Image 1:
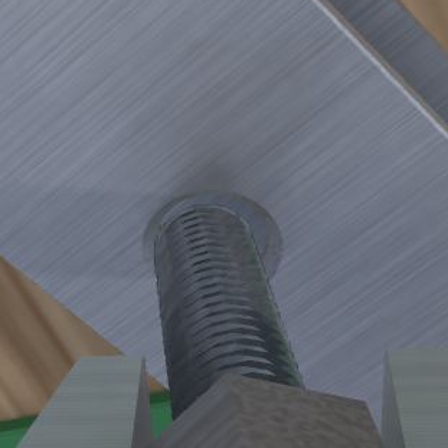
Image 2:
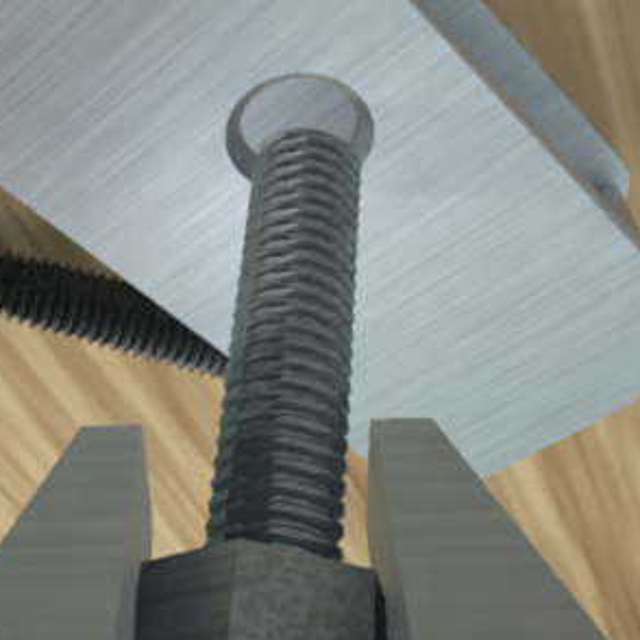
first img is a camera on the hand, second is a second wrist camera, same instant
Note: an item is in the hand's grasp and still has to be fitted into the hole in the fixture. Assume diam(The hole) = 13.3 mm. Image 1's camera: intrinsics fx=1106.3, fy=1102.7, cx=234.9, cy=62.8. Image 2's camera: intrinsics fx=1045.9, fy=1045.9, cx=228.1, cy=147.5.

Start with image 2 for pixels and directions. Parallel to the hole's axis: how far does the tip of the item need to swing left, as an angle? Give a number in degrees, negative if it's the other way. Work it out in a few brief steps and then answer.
Tip at (307, 162)
50 mm back along its center line: (264, 638)
If it were straight, that would be at (352, 577)
The difference has a component of 97.3 px left
At about 13.28 px/mm, that's 97.3 / 13.28 = 7.3 mm
Its tail end leans asin(7.3 / 50) = 8° that way, so its tip points right
Answer: 8
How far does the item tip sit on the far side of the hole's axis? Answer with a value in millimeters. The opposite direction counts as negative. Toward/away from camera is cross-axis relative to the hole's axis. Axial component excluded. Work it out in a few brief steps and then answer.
Image 2: tip at (307, 162), hole at (299, 136)
Image 1: tip at (204, 249), hole at (212, 248)
Let g be the gap along the axis, d the offset away from image 2's camera, and s the offset to the right in image 2
s ≈ 0.6 mm
In image 2 it looks 2.9 mm out along the axis: 0.58 g + 0.82 d = 2.9
In image 1 it looks 0.1 mm out along the axis: 0.59 g - 0.8 d + 0.13 s = 0.1
Solving: g = 2.5 mm, d = 1.8 mm
Answer: 1.8
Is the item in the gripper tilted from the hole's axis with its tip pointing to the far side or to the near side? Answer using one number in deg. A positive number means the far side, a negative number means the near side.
-12
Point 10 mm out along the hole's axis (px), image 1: (210, 303)
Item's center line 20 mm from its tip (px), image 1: (222, 330)
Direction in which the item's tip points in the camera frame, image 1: [-0.12, -0.24, 0.96]
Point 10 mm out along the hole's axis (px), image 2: (305, 192)
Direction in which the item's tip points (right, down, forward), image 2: [0.12, -0.74, 0.66]
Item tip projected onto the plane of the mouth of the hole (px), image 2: (306, 149)
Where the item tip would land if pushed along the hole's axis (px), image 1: (205, 236)
